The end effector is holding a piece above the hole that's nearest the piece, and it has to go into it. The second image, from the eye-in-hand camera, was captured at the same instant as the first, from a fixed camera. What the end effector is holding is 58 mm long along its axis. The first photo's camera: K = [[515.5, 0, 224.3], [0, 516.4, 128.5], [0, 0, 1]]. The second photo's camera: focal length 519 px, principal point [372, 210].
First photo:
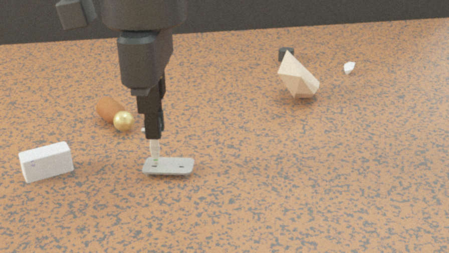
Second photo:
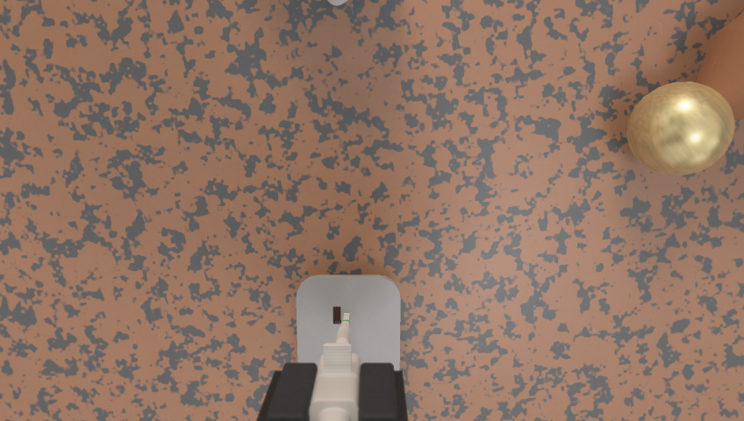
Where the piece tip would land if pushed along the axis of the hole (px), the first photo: [156, 164]
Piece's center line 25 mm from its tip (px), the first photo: [154, 141]
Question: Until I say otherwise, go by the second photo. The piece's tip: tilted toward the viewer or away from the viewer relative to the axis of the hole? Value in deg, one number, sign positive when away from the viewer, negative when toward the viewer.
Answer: 0
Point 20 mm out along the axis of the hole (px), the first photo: [152, 147]
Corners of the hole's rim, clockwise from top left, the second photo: [332, 306], [340, 306], [341, 324], [333, 324]
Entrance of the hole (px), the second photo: [336, 315]
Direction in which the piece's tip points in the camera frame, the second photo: [0.00, -0.19, 0.98]
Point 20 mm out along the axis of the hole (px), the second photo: [331, 348]
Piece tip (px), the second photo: [347, 320]
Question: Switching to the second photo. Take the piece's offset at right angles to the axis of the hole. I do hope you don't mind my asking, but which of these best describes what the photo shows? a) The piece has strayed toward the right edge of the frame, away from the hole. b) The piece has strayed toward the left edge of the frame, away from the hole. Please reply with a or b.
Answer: a
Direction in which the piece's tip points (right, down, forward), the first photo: [0.01, 0.89, 0.46]
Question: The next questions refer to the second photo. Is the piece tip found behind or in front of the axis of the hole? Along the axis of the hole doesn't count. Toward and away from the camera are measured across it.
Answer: Behind
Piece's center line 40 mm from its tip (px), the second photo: [337, 402]
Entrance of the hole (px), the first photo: [154, 166]
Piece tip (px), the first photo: [156, 164]
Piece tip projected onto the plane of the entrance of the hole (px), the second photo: [347, 320]
